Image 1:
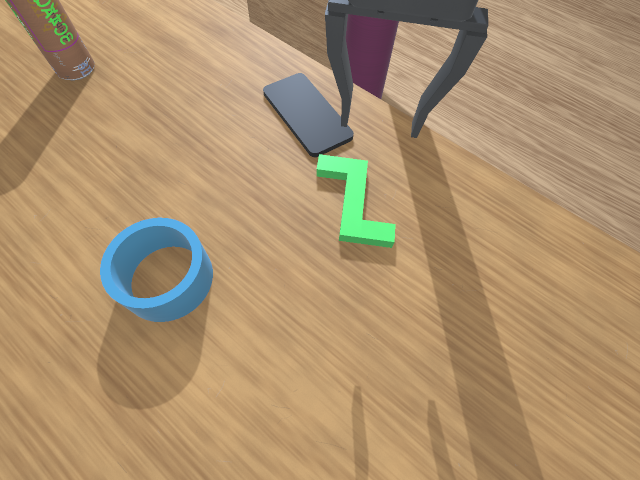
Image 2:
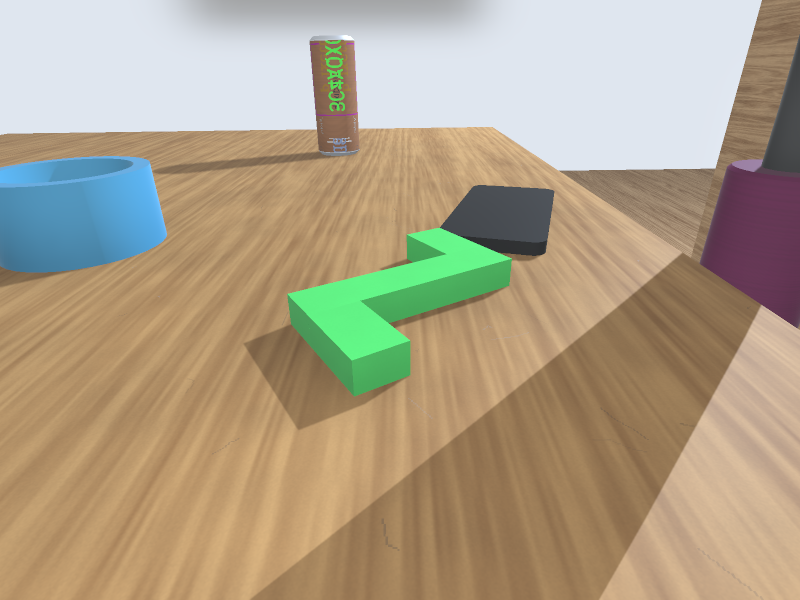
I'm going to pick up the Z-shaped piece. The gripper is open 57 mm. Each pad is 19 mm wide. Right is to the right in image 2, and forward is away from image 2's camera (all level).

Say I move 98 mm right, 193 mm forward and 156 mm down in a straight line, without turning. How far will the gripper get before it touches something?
About 214 mm
